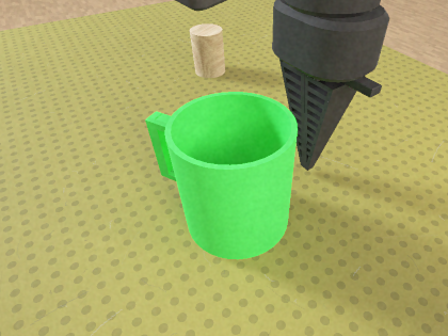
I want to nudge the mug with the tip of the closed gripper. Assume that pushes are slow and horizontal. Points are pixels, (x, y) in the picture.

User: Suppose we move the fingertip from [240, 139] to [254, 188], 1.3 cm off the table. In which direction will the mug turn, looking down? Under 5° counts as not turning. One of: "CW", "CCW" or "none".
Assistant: CW
